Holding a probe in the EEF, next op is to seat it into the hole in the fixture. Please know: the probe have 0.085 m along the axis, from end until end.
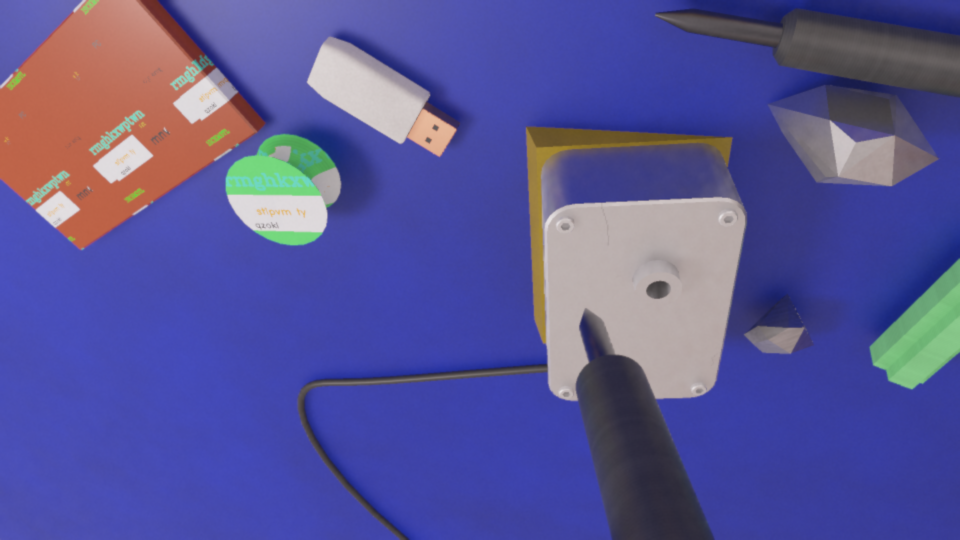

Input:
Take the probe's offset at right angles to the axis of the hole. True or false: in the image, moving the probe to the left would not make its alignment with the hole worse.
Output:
False

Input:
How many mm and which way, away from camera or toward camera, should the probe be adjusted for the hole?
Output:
22.4 mm away from the camera.

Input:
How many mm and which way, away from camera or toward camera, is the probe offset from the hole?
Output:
22.4 mm toward the camera.

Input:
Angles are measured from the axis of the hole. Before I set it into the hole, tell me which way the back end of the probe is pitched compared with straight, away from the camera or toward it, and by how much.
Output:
Toward the camera by 16°

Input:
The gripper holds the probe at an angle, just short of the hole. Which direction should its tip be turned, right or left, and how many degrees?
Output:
Right, 7 degrees
